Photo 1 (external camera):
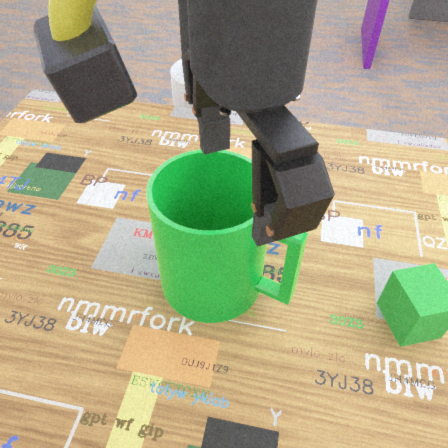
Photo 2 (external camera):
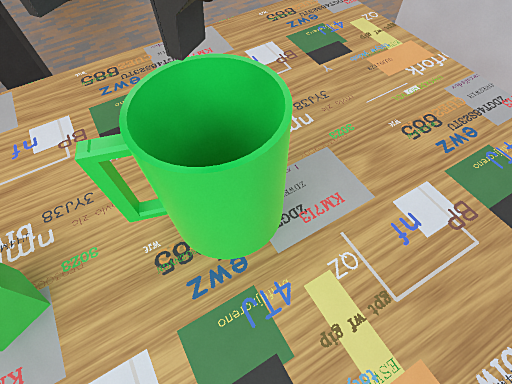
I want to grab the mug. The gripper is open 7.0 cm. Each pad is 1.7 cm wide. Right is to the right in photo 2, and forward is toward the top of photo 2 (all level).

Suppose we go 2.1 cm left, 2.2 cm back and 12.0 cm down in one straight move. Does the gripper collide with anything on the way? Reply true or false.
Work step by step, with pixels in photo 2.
Path of the gripper's tip: [112, 25] to [148, 208]
Height above the table: 13.6 cm to 1.5 cm
After 8.2 cm, a finger hits the mug at [205, 166].
Answer: true
